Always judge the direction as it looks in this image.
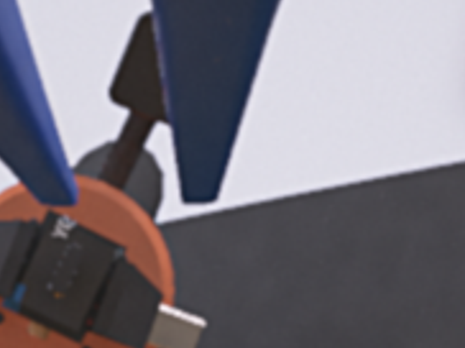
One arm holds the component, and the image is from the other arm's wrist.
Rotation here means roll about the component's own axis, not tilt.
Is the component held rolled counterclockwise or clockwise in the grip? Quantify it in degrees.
clockwise, 5°
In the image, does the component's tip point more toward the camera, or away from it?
toward
